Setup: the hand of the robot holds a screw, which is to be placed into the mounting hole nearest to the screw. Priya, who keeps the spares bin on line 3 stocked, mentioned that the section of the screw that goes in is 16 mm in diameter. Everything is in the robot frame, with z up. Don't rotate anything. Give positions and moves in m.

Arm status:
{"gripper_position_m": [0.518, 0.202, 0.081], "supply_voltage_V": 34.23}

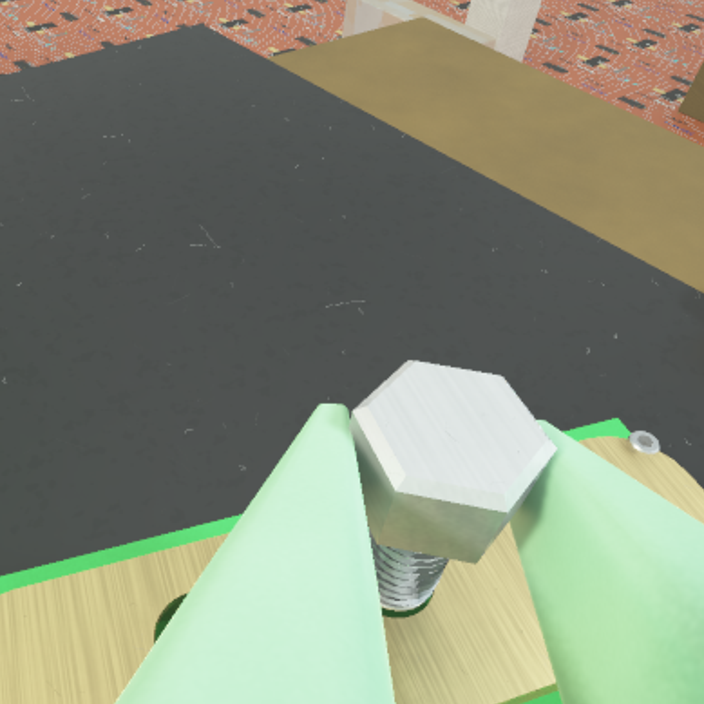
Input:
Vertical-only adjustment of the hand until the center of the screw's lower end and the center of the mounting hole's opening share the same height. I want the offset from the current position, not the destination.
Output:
[0.000, 0.000, -0.002]
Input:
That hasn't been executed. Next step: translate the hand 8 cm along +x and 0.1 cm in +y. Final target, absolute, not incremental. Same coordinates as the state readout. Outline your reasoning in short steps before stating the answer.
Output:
Now at [0.518, 0.202, 0.081]
Move by [0.080, 0.001, 0.000]
x: 0.518 + 0.080 = 0.598
y: 0.202 + 0.001 = 0.203
z: 0.081 + 0.000 = 0.081
=> [0.598, 0.203, 0.081]
